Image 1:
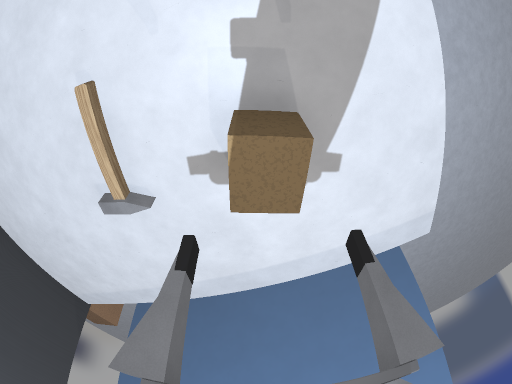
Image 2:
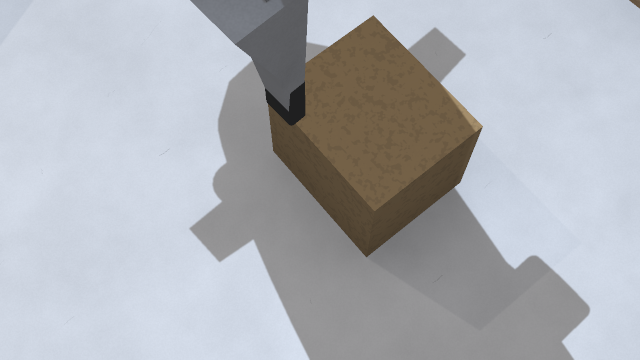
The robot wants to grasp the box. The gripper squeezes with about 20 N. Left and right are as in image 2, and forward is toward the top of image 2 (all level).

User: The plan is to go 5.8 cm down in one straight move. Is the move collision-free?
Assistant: Yes.
